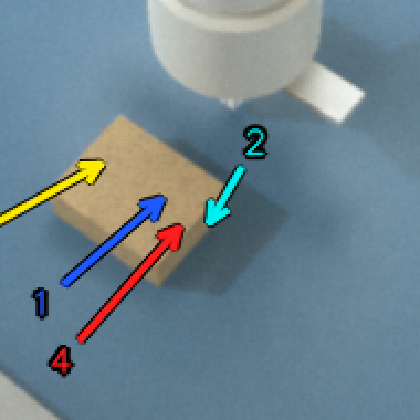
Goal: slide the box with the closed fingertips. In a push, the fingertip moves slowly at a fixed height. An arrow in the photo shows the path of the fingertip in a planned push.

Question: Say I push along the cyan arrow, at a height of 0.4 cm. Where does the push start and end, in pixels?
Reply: From [240, 169] to [210, 221]

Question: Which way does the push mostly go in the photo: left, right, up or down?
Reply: down

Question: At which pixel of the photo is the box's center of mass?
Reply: [138, 199]

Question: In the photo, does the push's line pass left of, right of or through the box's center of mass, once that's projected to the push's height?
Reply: Right of it

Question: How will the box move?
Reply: It slides, and turns clockwise by about 20° (seen from above).
